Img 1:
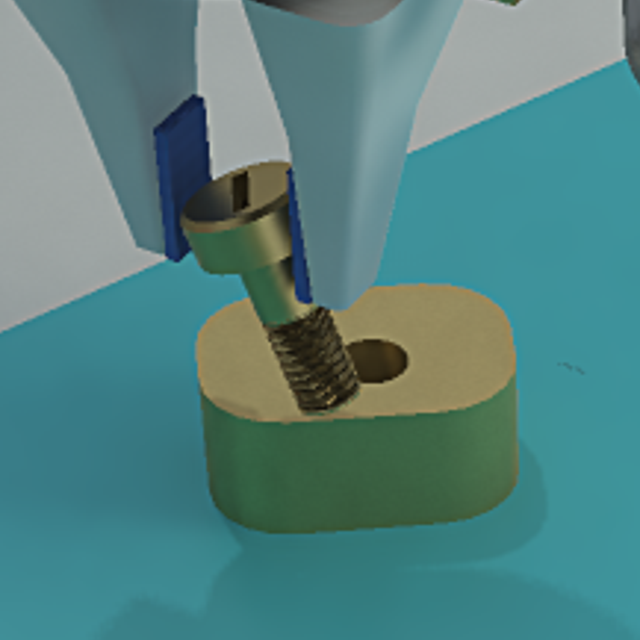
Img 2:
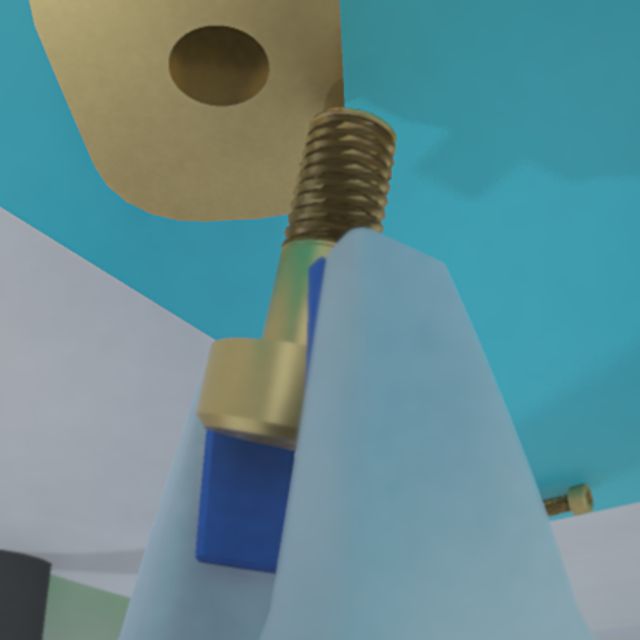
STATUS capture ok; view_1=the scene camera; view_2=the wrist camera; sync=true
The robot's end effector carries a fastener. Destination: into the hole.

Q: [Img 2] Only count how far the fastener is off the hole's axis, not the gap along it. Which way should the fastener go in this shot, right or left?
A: It should go left.
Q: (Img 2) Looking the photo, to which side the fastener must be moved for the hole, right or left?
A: Left
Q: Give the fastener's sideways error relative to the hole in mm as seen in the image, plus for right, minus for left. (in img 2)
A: +15.1 mm
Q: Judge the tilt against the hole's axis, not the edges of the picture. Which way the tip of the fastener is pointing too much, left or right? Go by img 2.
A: It points too much to the right.
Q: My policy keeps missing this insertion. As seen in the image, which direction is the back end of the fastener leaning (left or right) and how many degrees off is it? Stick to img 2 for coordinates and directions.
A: Left, 8.6 degrees
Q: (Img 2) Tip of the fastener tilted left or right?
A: Right
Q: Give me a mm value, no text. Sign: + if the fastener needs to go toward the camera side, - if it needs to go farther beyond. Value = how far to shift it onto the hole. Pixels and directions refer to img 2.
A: 4.5
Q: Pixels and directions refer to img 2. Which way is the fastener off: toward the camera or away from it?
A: Away from the camera, 4.5 mm.
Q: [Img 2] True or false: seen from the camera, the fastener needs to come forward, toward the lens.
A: True
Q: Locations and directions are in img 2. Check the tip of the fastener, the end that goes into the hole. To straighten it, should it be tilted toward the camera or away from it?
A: Away from it
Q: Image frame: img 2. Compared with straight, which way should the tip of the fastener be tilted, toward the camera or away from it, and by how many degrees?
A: Away from the camera, 19.3°
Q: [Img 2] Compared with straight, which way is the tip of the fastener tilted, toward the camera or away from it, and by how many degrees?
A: Toward the camera, 19.3°
